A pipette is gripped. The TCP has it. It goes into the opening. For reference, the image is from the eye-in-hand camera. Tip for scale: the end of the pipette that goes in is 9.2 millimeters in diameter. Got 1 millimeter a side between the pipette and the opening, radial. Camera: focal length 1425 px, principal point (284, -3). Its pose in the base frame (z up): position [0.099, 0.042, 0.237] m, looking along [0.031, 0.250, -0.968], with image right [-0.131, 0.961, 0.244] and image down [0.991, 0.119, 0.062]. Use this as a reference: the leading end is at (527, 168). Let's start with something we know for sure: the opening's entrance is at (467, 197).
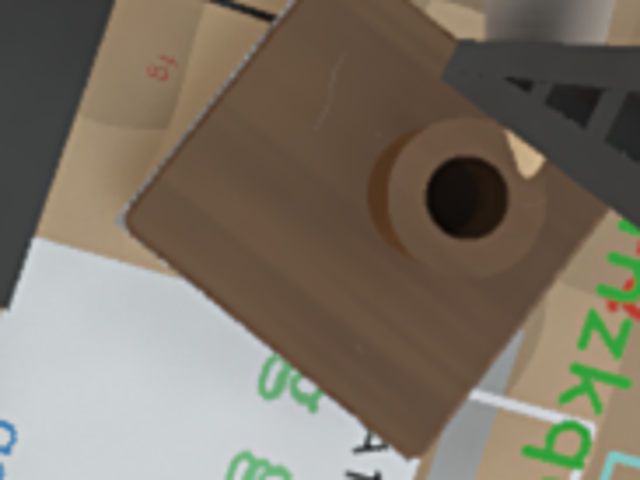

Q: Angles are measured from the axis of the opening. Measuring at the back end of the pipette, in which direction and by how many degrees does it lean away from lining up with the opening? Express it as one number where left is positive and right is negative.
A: +7.3°
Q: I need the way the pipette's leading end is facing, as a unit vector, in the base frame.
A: [0.42, 0.39, -0.82]
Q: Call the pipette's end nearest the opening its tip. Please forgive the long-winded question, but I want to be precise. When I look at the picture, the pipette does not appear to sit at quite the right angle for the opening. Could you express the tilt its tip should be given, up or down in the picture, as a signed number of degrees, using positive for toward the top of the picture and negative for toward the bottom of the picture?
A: +17.0°
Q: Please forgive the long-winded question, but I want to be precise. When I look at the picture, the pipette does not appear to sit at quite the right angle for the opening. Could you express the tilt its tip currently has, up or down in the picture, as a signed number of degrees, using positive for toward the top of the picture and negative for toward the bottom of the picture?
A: -17.0°
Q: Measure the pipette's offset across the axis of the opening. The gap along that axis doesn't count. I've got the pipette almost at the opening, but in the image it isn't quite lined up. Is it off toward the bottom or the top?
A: top
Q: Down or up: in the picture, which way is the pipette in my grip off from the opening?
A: up
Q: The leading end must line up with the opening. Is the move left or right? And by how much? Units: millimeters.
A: left, 4 mm
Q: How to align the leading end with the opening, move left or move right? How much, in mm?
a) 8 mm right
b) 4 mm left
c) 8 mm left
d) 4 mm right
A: b
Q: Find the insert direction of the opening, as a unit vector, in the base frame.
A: [0.16, 0.25, -0.95]
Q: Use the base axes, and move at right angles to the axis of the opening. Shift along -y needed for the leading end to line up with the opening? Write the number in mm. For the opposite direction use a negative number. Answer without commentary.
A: 3
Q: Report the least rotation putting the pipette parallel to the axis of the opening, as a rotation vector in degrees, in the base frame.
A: [-9, 16, 3]
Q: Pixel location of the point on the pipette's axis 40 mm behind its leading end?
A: (544, 35)
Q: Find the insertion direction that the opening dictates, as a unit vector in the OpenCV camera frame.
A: [-0.01, 0.13, 0.99]
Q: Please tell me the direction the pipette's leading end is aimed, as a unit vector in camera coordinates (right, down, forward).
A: [0.12, 0.41, 0.90]
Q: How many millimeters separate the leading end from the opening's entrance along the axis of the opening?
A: Hard to tell from nearly end-on: probably 18 to 38 mm. A look from the side would help.
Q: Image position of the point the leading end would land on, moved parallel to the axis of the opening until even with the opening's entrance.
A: (496, 170)
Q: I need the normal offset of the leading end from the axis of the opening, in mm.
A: 5 mm
